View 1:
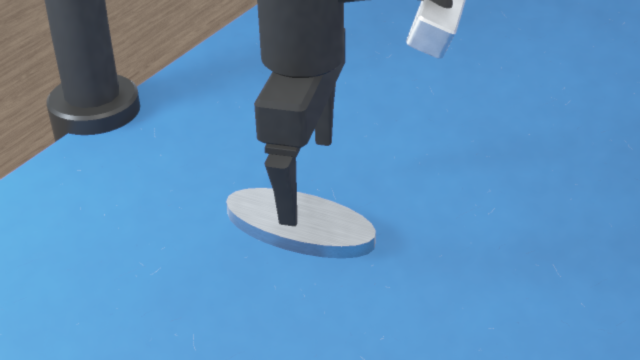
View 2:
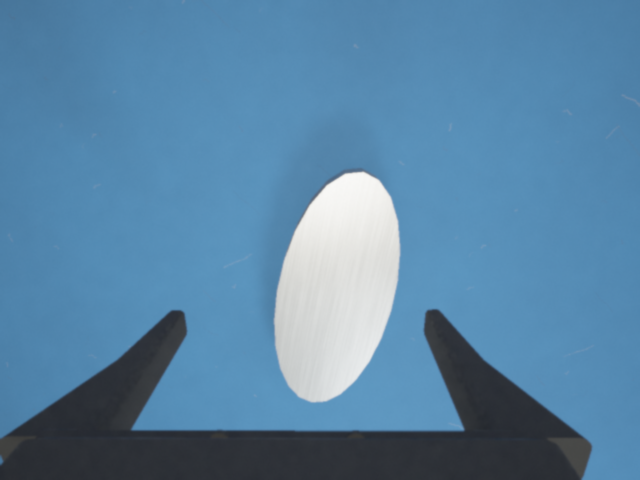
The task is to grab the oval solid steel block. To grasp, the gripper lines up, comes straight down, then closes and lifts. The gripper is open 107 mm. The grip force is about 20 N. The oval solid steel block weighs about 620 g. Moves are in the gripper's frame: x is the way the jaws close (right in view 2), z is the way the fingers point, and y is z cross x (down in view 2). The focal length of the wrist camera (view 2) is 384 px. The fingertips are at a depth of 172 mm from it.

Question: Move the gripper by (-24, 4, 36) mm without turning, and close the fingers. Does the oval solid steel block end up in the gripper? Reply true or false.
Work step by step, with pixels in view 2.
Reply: Open fingertips: (166, 293) and (363, 292)
Their height above the table: 3 mm
Way in: a finger hits the oval solid steel block at (375, 293).
Answer: false
